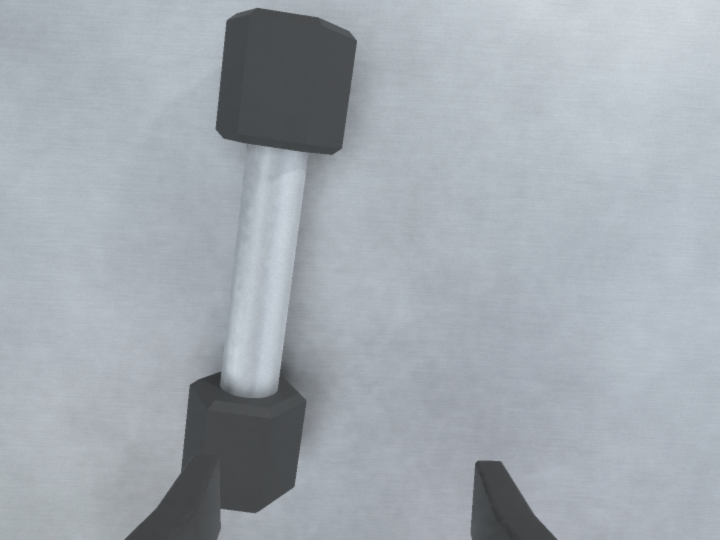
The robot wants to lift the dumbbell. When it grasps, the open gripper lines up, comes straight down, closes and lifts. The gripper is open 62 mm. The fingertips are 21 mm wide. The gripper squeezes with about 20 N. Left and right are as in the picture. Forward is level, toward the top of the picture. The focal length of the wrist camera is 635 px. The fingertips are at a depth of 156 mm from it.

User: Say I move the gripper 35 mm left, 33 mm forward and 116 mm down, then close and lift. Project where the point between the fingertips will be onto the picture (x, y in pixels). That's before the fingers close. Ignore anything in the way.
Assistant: (265, 270)

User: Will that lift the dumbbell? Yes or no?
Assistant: Yes

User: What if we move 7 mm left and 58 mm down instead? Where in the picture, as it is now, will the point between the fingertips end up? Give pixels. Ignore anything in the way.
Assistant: (326, 401)

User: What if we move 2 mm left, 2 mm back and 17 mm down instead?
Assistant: (340, 469)

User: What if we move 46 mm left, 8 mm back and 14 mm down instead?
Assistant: (177, 494)

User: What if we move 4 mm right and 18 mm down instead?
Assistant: (361, 460)

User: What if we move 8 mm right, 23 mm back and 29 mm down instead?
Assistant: (375, 513)

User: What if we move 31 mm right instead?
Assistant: (472, 496)

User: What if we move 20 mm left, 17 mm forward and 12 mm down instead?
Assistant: (270, 410)

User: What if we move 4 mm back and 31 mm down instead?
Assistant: (348, 452)
